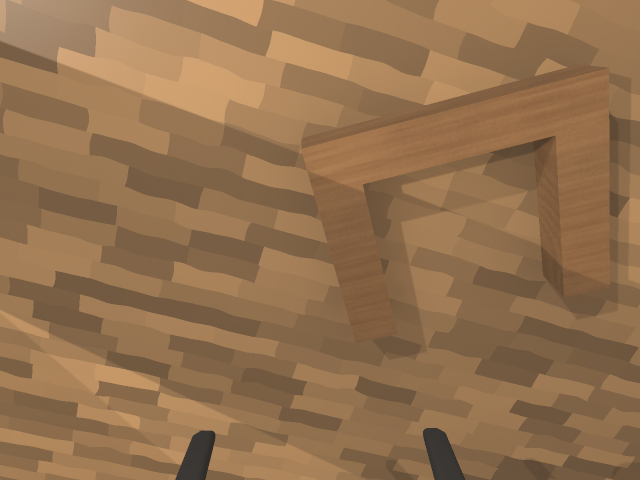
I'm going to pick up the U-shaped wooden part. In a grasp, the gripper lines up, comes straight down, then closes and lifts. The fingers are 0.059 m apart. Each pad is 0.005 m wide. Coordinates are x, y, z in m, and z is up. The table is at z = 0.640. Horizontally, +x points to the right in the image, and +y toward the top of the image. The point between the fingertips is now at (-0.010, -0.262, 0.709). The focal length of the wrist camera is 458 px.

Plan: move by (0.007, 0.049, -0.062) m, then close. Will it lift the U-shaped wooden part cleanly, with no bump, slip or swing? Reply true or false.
true

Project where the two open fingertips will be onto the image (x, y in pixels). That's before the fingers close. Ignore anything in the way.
(255, 198) and (417, 197)

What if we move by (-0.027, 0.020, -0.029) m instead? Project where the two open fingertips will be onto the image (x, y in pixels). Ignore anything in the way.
(143, 318) and (325, 317)

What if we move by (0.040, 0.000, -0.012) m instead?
(353, 402) and (543, 400)
